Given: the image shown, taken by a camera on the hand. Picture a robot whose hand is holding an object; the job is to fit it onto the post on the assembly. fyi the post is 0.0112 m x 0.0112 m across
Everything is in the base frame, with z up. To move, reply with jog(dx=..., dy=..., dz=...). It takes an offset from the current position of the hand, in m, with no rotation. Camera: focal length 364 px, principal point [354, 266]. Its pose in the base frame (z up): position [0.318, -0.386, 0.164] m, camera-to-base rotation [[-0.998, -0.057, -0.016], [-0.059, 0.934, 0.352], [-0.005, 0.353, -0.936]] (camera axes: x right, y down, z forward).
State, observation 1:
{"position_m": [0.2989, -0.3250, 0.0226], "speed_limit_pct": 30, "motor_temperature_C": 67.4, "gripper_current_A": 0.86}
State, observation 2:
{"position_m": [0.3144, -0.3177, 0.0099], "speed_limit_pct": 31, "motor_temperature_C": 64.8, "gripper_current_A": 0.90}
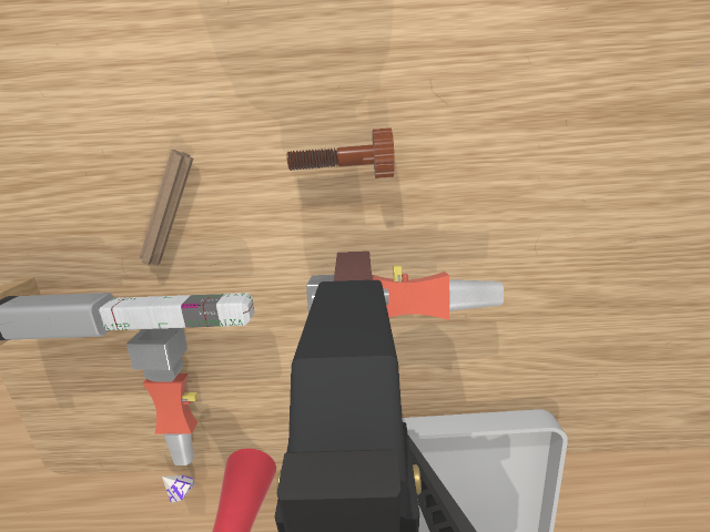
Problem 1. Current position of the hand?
[0.3144, -0.3177, 0.0099]

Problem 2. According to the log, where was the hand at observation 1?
[0.2989, -0.3250, 0.0226]
